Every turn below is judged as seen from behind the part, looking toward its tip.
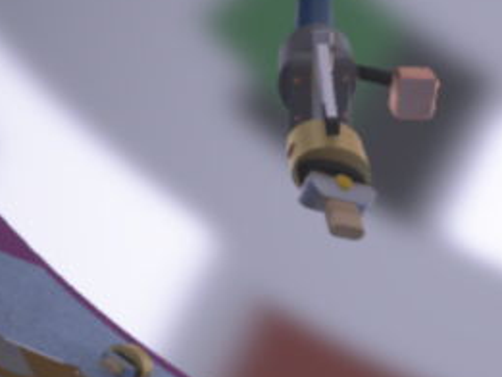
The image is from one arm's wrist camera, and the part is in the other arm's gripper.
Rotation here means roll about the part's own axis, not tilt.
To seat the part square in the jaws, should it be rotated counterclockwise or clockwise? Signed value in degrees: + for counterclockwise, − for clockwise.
-26
